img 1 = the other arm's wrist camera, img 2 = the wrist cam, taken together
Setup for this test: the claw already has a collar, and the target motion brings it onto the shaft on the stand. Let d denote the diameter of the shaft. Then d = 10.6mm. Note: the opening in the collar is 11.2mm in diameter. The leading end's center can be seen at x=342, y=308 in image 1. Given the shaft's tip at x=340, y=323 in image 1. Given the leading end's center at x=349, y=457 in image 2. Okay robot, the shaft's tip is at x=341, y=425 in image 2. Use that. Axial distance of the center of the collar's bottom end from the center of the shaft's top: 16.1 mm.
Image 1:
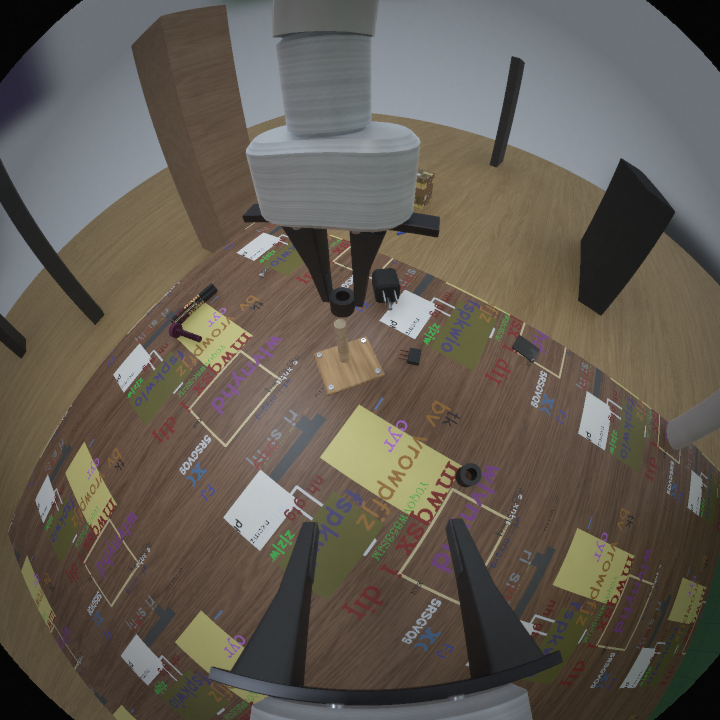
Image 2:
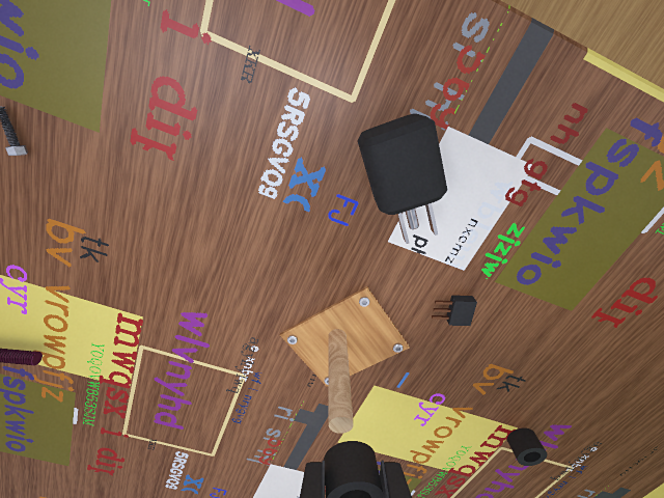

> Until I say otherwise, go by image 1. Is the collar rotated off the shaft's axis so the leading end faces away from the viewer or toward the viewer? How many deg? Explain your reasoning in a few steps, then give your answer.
Leading end at x=342, y=308
10 mm back along its center line: x=342, y=300
If it were straight, that would be at x=341, y=300
The difference has a component of 0.1 px away from the viewer
At about 0.93 px/mm, that's 0.1 / 0.93 = 0.1 mm
Its back end leans asin(0.1 / 10) = 1° that way, so its leading end points toward the viewer
=> Toward, 1°
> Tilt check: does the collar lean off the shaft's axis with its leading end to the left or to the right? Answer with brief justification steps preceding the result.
Leading end at x=342, y=308
10 mm back along its center line: x=342, y=300
If it were straight, that would be at x=341, y=300
The difference has a component of 1.0 px to the right
At about 1.29 px/mm, that's 1.0 / 1.29 = 0.8 mm
Its back end leans asin(0.8 / 10) = 5° that way, so its leading end points to the left
=> Left
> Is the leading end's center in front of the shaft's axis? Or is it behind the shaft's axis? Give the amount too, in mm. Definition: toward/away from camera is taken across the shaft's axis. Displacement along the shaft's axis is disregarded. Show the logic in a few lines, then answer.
Image 1: leading end at x=342, y=308, shaft at x=340, y=323
Image 2: leading end at x=349, y=457, shaft at x=341, y=425
Let g be the gap along the axis, d the offset away from image 1's camera, and s the offset to the right in image 1
s ≈ 3.5 mm
In image 1 it looks 11.8 mm out along the axis: 0.62 g + 0.78 d - 0.01 s = 11.8
In image 2 it looks 11.1 mm out along the axis: 0.8 g - 0.57 d - 0.18 s = 11.1
Solving: g = 16.3 mm, d = 2.2 mm
=> Behind, 2.2 mm
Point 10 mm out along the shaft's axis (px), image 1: x=339, y=316
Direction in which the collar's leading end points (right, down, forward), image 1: [-0.06, 0.52, 0.85]
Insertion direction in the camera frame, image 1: [0.01, 0.50, 0.86]
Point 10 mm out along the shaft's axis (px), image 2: x=341, y=447
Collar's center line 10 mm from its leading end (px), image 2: x=353, y=485
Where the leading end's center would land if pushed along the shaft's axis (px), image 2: x=347, y=419
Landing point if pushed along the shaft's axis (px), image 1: x=343, y=321
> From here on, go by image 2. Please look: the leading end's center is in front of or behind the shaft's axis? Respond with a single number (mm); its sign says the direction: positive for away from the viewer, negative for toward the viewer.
-3.2
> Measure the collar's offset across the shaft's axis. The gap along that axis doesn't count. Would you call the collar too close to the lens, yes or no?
Yes
